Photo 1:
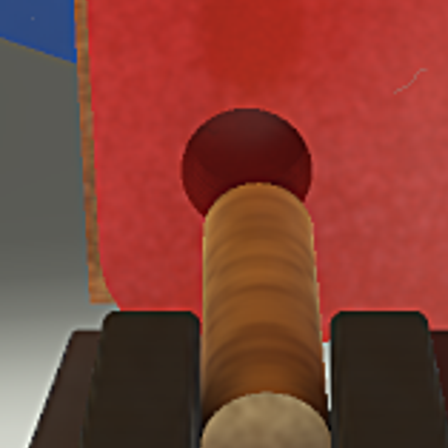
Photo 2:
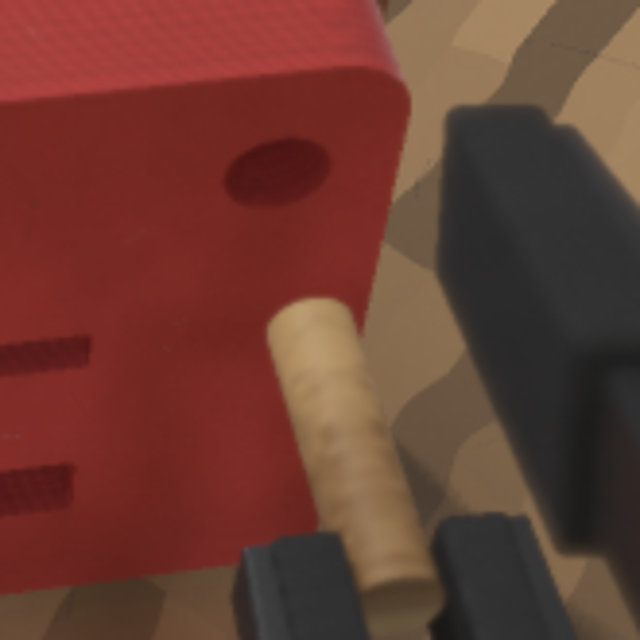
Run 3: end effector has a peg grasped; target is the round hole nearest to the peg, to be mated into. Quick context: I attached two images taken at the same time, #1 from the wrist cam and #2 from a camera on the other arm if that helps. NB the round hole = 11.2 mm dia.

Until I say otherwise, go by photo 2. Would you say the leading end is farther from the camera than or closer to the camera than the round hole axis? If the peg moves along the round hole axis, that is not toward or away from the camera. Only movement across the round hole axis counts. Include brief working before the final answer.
Photo 2: leading end at (309, 328), round hole at (277, 173)
Photo 1: leading end at (258, 232), round hole at (246, 171)
Let g be the gap along the axis, d the offset away from photo 2's camera, and s the offset to the right in photo 2
s ≈ -1.3 mm
In photo 2 it looks 14.9 mm out along the axis: 0.8 g + 0.59 d = 14.9
In photo 1 it looks 4.7 mm out along the axis: 0.31 g - 0.9 d + 0.3 s = 4.7
Solving: g = 18.2 mm, d = 0.6 mm
=> farther

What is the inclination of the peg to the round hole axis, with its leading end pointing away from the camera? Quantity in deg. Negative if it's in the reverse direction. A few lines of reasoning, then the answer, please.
If it were straight, the peg would be seen about 57° from end-on
It's seen about 51° from end-on
Its tail end leans 57 - 51 = 6° closer to the camera, so its leading end points farther from the camera
=> 6
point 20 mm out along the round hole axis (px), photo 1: (244, 253)
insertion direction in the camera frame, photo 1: [0.00, -0.30, 0.95]
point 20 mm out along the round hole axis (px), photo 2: (326, 337)
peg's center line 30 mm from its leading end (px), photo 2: (393, 594)
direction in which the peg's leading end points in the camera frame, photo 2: [-0.13, -0.62, 0.77]
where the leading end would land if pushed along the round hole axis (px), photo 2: (266, 180)
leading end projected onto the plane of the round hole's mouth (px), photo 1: (258, 160)
